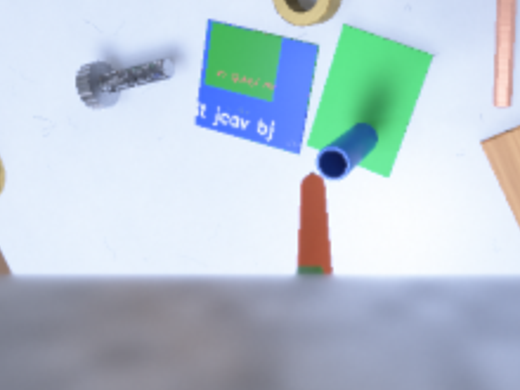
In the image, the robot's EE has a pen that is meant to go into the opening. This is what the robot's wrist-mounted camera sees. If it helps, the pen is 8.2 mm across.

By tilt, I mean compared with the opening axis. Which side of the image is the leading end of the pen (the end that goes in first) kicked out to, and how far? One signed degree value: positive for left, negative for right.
19.4°
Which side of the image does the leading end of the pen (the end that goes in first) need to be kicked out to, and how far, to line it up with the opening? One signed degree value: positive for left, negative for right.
-19.4°
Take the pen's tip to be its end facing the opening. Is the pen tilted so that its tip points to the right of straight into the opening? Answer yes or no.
no
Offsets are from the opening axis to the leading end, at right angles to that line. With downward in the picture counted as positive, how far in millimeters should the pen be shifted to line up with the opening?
+3.2 mm
